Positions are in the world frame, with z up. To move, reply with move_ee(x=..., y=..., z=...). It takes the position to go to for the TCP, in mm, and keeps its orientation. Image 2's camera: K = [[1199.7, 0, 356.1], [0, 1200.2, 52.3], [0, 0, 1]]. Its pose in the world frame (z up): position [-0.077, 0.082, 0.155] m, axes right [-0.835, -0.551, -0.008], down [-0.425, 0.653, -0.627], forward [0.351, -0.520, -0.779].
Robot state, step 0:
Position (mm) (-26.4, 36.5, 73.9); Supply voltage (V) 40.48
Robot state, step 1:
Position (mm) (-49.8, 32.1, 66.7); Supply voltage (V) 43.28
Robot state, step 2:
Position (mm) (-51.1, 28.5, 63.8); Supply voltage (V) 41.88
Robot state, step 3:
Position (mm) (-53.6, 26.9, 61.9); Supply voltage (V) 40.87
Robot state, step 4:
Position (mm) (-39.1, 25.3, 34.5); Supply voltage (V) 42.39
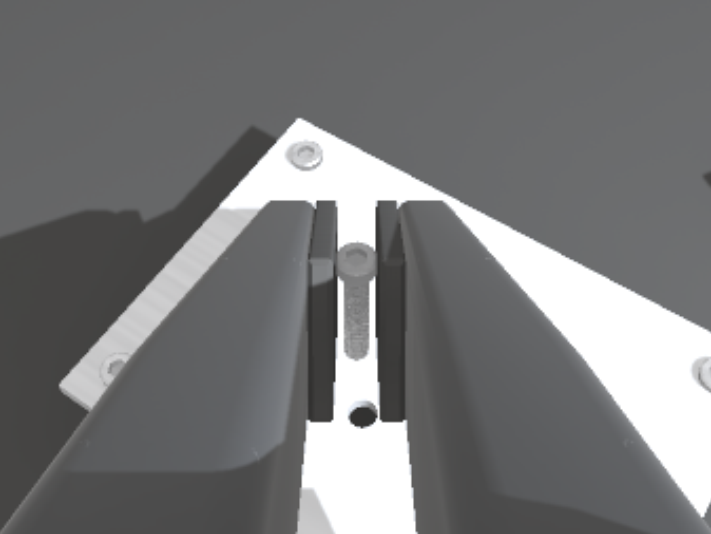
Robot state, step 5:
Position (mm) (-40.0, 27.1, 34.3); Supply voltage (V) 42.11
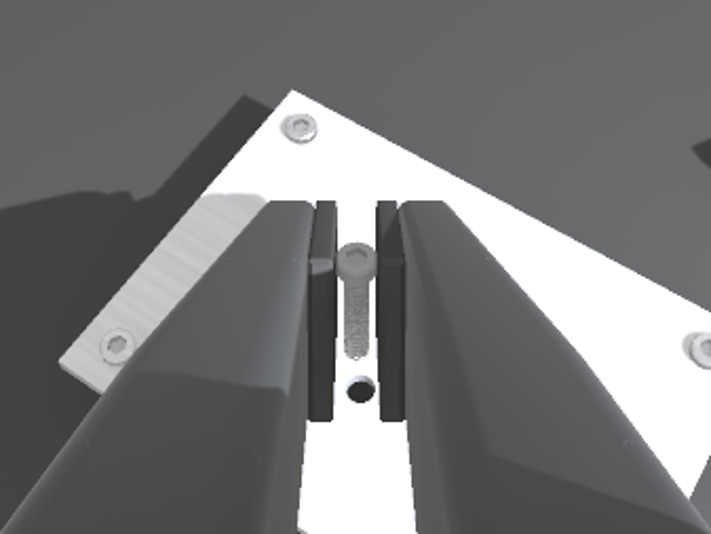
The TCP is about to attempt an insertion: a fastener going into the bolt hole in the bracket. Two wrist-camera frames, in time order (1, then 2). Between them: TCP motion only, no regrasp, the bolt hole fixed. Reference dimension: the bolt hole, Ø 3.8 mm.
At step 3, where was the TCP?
(-53.6, 26.9, 61.9)
